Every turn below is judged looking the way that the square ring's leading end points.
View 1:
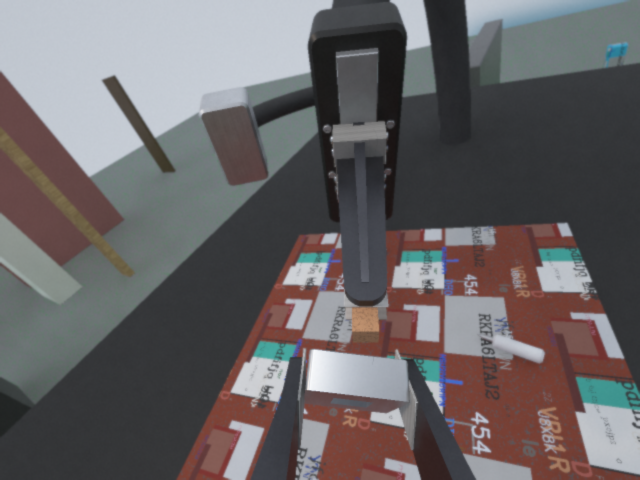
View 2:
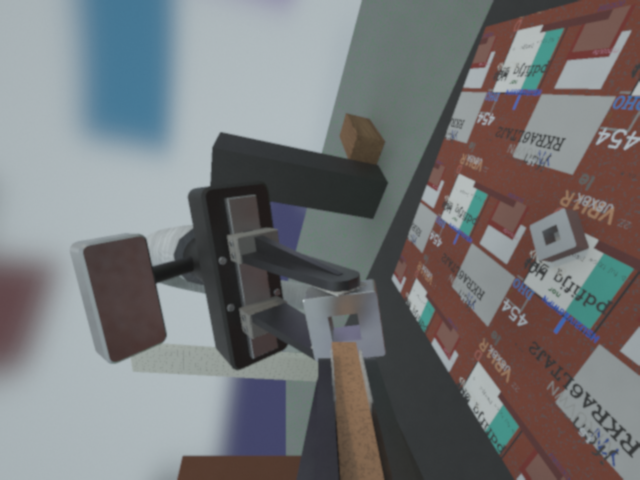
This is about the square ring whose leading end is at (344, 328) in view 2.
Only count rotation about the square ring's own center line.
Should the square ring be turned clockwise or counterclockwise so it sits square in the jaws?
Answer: Counterclockwise
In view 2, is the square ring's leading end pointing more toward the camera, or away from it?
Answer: Toward
